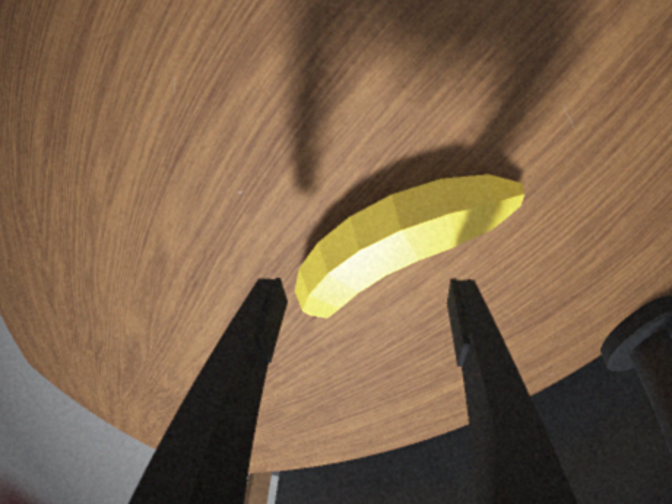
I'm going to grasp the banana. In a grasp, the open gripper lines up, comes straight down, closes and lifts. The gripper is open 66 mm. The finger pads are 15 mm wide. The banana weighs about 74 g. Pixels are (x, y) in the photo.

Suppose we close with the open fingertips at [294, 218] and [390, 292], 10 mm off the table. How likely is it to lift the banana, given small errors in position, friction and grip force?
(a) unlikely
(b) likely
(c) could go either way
b
